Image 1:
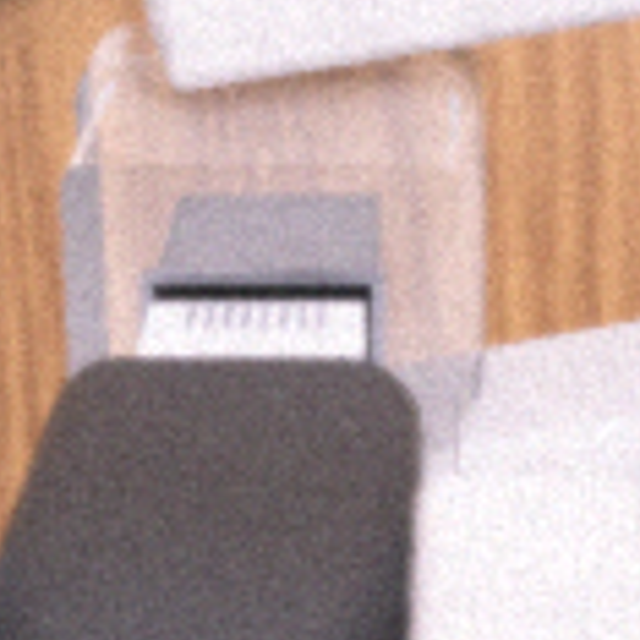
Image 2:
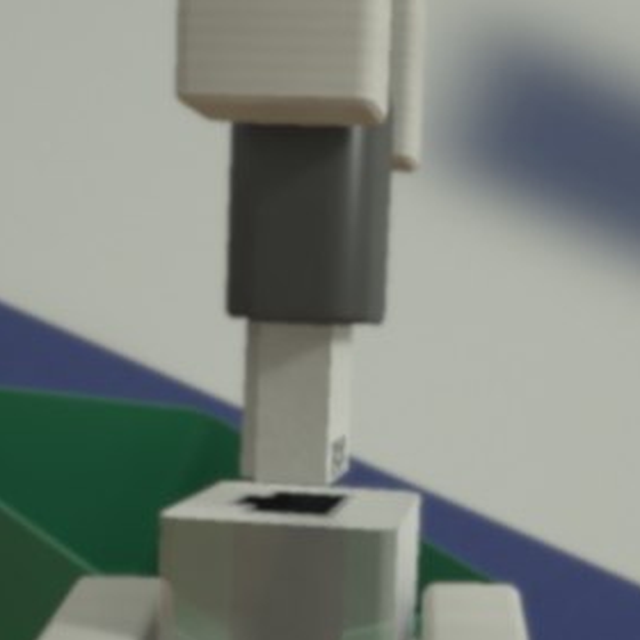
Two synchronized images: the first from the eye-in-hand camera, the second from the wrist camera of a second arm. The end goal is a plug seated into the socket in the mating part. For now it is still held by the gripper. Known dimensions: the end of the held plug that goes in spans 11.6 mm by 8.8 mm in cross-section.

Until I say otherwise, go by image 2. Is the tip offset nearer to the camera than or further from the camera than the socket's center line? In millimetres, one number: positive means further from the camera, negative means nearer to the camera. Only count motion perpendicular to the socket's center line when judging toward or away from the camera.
0

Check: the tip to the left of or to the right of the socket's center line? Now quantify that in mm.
0 mm

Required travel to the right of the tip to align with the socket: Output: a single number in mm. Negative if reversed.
0

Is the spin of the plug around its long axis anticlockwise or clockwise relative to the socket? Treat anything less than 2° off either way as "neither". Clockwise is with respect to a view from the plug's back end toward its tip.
neither

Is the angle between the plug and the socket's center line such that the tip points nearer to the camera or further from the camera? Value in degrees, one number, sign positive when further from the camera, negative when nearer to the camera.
0
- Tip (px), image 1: (260, 358)
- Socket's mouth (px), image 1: (263, 344)
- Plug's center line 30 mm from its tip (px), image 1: (209, 619)
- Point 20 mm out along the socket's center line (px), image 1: (233, 500)
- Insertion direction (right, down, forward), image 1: [0.00, -0.30, 0.95]
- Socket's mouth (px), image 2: (300, 503)
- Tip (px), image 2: (303, 477)
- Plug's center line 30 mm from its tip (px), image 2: (315, 162)
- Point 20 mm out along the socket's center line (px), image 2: (308, 295)
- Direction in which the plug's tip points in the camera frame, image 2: [-0.05, 0.99, 0.09]
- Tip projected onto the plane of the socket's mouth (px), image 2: (302, 503)
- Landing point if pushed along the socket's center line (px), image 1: (263, 341)
